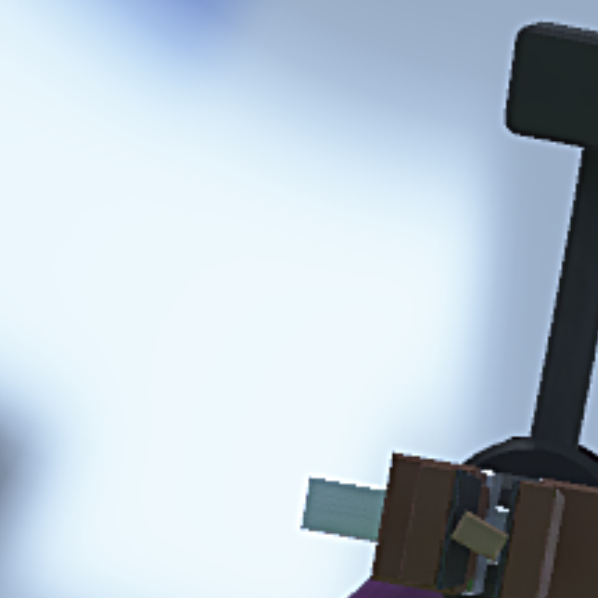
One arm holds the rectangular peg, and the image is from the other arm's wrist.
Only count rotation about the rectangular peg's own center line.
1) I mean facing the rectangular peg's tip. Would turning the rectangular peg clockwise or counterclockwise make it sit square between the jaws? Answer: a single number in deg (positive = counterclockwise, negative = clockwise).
20
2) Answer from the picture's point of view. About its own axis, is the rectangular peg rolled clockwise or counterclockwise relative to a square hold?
Clockwise
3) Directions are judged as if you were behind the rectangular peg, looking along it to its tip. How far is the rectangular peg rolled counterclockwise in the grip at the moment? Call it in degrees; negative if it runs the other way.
20
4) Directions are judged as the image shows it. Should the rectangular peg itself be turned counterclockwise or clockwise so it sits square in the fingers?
Counterclockwise
